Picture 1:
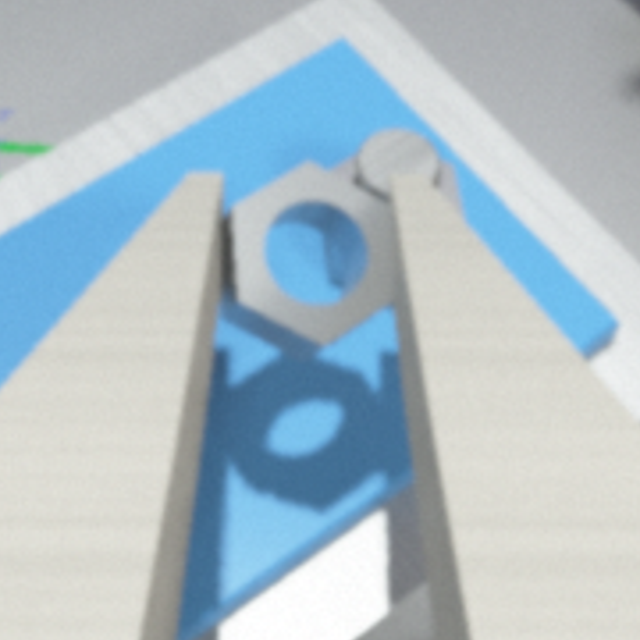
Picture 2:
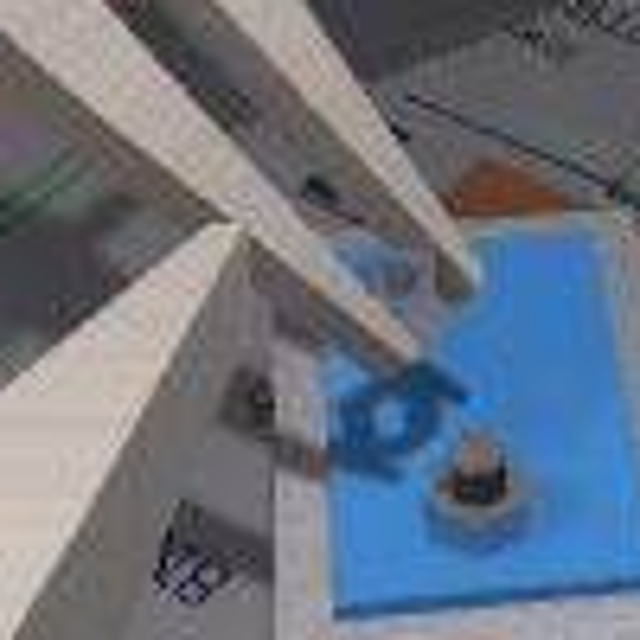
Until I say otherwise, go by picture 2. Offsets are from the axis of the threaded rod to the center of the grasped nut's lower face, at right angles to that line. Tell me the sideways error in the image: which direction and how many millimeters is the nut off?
Left, 9.7 mm

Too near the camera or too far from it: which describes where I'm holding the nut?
Too far from it.

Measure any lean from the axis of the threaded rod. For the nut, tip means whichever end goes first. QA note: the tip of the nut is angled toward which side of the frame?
Right
